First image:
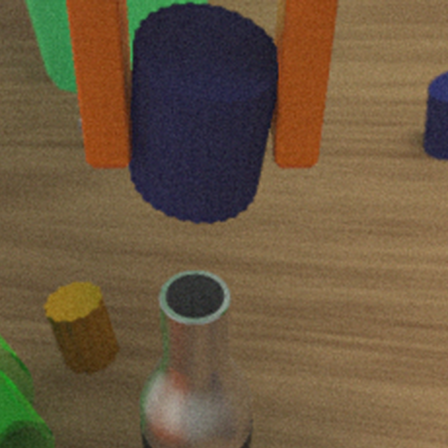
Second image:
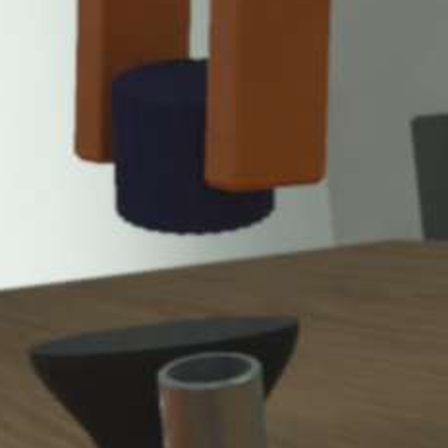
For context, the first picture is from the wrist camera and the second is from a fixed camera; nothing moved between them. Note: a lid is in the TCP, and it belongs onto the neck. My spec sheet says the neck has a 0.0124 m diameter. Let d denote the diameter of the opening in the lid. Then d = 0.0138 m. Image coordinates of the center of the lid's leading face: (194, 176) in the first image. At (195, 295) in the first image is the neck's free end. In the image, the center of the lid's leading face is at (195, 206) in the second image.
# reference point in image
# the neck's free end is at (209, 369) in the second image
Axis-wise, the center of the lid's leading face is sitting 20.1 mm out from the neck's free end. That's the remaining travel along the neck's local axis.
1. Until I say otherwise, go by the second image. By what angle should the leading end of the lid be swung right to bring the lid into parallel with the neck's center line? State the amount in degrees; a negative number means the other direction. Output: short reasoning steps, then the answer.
Leading end at (195, 206)
10 mm back along its center line: (193, 126)
If it were straight, that would be at (187, 124)
The difference has a component of 5.9 px right
At about 8.54 px/mm, that's 5.9 / 8.54 = 0.7 mm
Its back end leans asin(0.7 / 10) = 4° that way, so its leading end points left
Answer: 4

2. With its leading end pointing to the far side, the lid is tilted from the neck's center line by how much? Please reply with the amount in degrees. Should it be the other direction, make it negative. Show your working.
If it were straight, the lid would be seen about 76° from end-on
It's seen about 70° from end-on
Its back end leans 76 - 70 = 6° to the near side, so its leading end points to the far side
Answer: 6

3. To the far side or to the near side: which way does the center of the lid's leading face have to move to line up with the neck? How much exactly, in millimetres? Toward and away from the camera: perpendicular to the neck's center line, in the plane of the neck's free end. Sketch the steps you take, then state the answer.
The second image: leading end at (195, 206), neck at (209, 369)
The first image: leading end at (194, 176), neck at (195, 295)
Let g be the gap along the axis, d the offset away from the second image's camera, and s the offset to the right in the second image
s ≈ 0.2 mm
In the second image it looks 19.1 mm out along the axis: 0.95 g + 0.32 d = 19.1
In the first image it looks 0.0 mm across the axis (right is positive): -0.79 d + 0.62 s = 0.0
Solving: g = 20.1 mm, d = 0.2 mm
Answer: 0.2 mm to the near side

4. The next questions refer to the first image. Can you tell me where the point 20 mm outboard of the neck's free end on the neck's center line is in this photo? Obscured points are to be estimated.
(193, 177)

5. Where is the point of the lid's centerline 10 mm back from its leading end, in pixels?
(202, 100)

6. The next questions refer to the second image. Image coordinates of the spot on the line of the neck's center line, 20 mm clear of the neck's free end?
(194, 207)

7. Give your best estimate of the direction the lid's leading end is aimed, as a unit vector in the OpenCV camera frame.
[0.01, 0.96, 0.29]

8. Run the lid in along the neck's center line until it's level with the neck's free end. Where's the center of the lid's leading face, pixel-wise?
(210, 368)

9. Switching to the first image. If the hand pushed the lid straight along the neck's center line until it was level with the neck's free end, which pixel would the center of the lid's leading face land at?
(195, 295)

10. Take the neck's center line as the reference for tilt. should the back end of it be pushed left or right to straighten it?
left

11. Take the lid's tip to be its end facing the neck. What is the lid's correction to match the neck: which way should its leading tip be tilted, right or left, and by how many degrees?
Right, 7 degrees
